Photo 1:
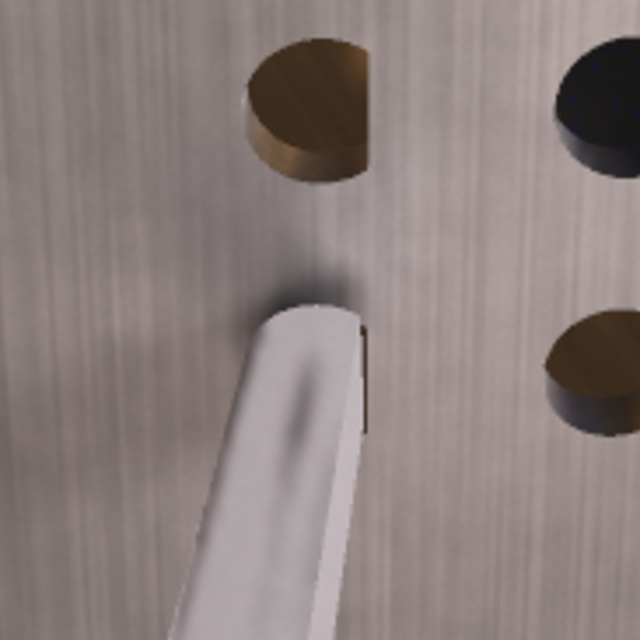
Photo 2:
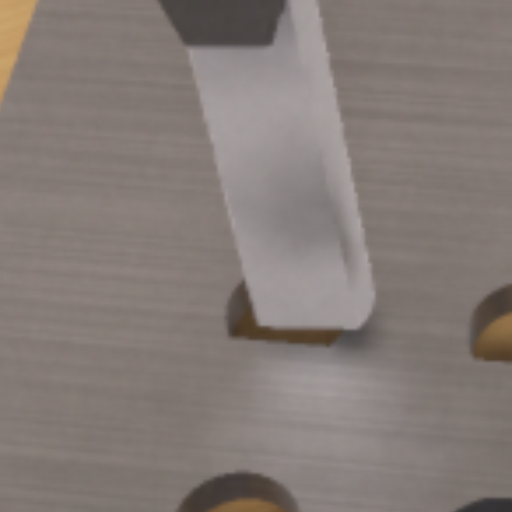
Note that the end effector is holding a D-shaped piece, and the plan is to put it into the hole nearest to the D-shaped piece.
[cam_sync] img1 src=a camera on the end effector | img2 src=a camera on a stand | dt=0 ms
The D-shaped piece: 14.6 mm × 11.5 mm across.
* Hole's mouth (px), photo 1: [322, 382]
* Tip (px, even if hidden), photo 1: [320, 363]
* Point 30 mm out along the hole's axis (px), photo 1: [305, 632]
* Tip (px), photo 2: [315, 304]
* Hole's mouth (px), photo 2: [287, 311]
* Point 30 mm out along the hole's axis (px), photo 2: [255, 155]
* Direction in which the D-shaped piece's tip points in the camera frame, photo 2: [0.12, 0.77, 0.63]
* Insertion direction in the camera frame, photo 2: [0.07, 0.71, 0.70]
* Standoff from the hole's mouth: 2 mm
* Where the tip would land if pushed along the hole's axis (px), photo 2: [316, 313]
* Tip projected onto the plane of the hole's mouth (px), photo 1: [321, 351]
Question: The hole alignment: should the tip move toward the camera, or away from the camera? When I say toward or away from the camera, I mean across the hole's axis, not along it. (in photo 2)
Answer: Away
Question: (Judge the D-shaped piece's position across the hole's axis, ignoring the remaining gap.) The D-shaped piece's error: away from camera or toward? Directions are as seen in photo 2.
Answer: Toward the camera.
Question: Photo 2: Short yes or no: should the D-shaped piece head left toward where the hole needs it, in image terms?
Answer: Yes
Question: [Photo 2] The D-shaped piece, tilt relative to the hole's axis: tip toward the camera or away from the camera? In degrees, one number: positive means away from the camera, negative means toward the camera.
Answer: -6
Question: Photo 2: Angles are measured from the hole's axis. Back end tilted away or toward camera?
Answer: away
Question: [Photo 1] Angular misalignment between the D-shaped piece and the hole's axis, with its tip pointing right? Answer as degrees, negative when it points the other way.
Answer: +5
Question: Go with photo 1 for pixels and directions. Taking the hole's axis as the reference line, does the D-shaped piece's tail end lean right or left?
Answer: Left
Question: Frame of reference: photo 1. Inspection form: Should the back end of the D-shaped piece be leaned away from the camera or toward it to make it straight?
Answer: The back end should be leaned 4° toward the camera.
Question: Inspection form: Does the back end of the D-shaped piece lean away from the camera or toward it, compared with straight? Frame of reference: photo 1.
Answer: The back end leans 4° away from the camera.
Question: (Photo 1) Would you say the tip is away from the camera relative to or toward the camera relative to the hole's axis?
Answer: Toward
